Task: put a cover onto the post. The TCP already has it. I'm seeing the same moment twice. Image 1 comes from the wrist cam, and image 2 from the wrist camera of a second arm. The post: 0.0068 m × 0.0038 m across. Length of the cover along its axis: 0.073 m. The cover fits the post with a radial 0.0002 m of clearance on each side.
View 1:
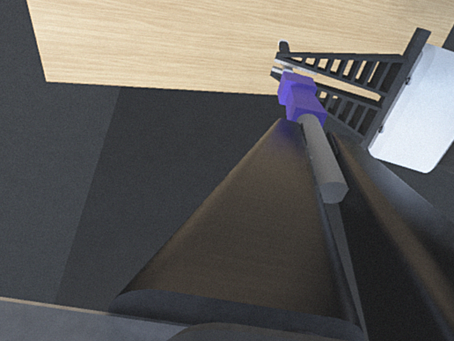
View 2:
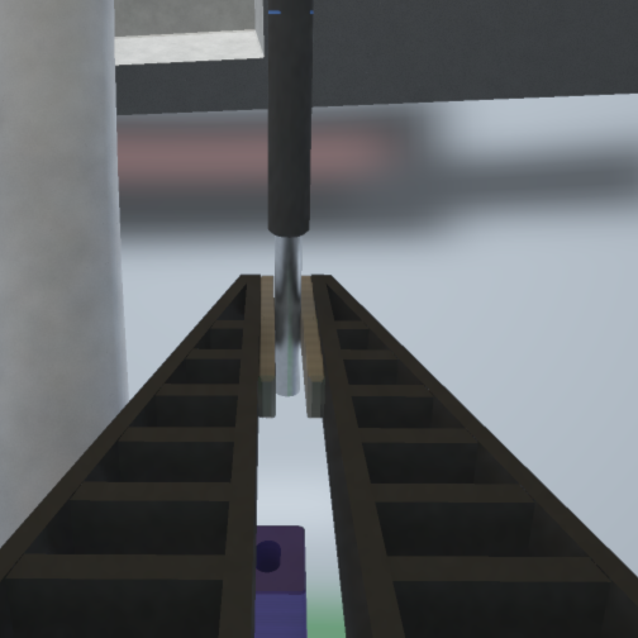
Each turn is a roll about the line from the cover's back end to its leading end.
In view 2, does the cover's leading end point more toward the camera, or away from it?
toward

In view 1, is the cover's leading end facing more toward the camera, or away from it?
away

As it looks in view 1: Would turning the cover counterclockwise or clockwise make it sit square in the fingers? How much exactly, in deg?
clockwise, 2°

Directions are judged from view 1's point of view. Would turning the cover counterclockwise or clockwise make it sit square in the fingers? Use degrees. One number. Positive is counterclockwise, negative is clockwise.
-2
